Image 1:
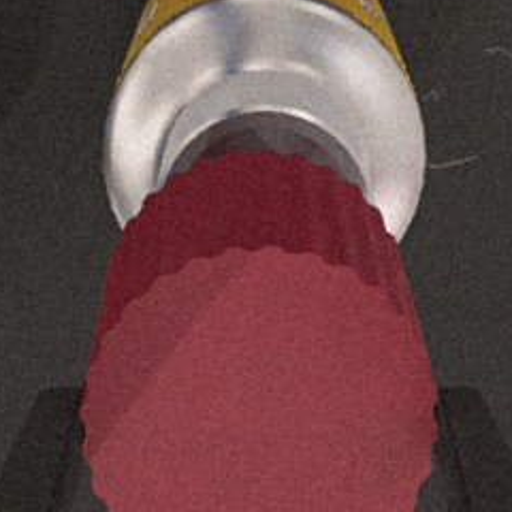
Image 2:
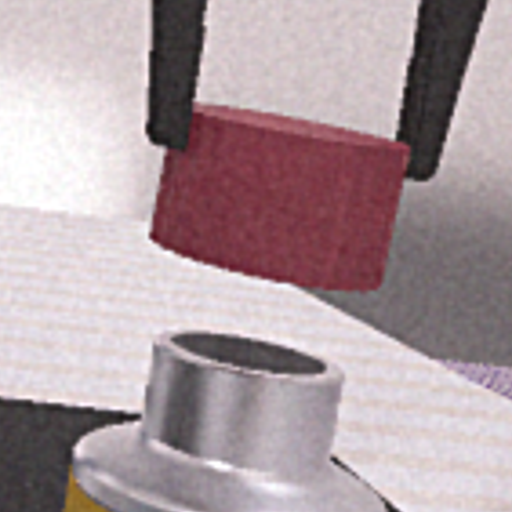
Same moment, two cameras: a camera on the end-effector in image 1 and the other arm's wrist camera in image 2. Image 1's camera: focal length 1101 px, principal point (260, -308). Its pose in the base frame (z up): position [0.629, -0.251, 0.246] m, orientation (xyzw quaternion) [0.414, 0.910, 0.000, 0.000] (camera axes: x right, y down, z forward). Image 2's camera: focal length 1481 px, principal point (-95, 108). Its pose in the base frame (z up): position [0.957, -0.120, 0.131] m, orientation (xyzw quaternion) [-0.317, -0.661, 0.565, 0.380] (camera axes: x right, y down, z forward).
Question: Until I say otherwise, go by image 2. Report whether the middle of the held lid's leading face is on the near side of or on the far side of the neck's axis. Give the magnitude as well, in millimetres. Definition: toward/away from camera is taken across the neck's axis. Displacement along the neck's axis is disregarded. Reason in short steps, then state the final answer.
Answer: Image 2: leading end at (263, 259), neck at (248, 353)
Image 1: leading end at (256, 295), neck at (264, 218)
Let g be the gap along the axis, d the offset away from image 2's camera, and s the offset to the right in image 2
s ≈ -0.2 mm
In image 2 it looks 17.0 mm out along the axis: 0.98 g + 0.2 d = 17.0
In image 1 it looks 9.7 mm out along the axis: 0.43 g - 0.82 d + 0.39 s = 9.7
Solving: g = 17.9 mm, d = -2.6 mm
Answer: near side, 2.6 mm

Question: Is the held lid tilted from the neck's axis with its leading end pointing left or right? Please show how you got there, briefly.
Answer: Leading end at (263, 259)
20 mm back along its center line: (284, 151)
If it were straight, that would be at (281, 150)
The difference has a component of 3.9 px right
At about 5.74 px/mm, that's 3.9 / 5.74 = 0.7 mm
Its tail end leans asin(0.7 / 20) = 2° that way, so its leading end points left
Answer: left

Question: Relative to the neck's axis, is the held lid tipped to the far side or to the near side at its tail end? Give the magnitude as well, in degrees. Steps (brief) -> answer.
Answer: If it were straight, the held lid would be seen about 82° from end-on
It's seen about 81° from end-on
Its tail end leans 82 - 81 = 1° to the near side, so its leading end points to the far side
Answer: near side, 1°
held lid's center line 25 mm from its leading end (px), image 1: (260, 421)
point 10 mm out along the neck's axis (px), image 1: (265, 250)
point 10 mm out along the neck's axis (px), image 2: (257, 299)
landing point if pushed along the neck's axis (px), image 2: (247, 355)
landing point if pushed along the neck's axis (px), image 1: (256, 232)

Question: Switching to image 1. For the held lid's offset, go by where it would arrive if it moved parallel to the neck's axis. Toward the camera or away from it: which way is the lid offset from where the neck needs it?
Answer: Away

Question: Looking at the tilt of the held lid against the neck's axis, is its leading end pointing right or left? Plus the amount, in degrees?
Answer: left, 1°
